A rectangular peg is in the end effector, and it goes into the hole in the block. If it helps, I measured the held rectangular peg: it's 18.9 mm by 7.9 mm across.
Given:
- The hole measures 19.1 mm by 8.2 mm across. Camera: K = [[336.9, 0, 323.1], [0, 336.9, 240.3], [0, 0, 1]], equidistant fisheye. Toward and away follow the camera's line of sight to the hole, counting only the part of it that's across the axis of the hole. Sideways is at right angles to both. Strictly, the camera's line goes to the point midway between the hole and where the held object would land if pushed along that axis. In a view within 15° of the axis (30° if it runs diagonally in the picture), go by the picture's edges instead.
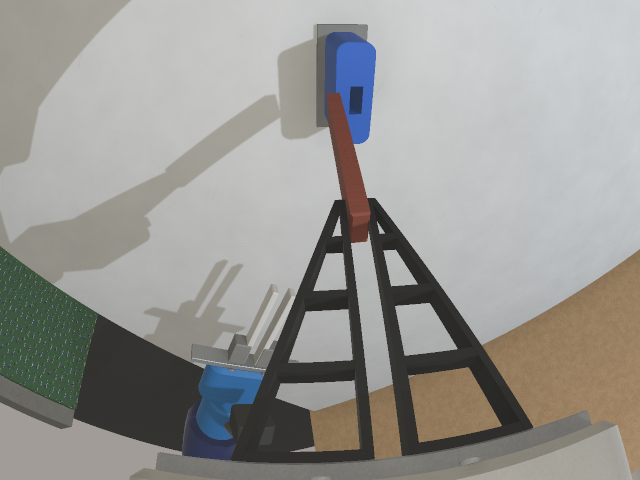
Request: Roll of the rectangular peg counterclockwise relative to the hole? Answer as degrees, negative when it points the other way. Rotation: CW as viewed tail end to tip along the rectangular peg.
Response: 4
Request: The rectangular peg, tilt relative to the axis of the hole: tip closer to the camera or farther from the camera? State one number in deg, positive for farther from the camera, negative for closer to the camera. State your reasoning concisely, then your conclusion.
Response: Tip at [333, 105]
50 mm back along its center line: [344, 154]
If it were straight, that would be at [350, 141]
The difference has a component of 9.1 px farther from the camera
At about 1.72 px/mm, that's 9.1 / 1.72 = 5.3 mm
Its tail end leans asin(5.3 / 50) = 6° that way, so its tip points closer to the camera
=> -6
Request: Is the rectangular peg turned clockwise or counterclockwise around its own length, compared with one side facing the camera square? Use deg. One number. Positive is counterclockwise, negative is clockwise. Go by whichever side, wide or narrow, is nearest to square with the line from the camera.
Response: -10
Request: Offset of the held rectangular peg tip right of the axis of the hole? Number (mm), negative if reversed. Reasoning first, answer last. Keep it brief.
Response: Tip at [333, 105], hole at [356, 100]
Gap along the axis ≈ 2.9 mm
Pushed straight in, it lands at [332, 103]
Its miss has a component of 22.0 px left
Scale that way ≈ 1.59 px/mm
Offset = 22.0 / 1.59 = 13.8 mm
=> -13.8
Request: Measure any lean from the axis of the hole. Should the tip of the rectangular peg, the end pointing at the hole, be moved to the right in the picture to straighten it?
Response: No
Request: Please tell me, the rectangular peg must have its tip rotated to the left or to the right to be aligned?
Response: To the left.
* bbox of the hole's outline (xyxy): [349, 86, 363, 114]
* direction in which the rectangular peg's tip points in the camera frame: [-0.09, -0.79, 0.60]
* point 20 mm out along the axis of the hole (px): [363, 112]
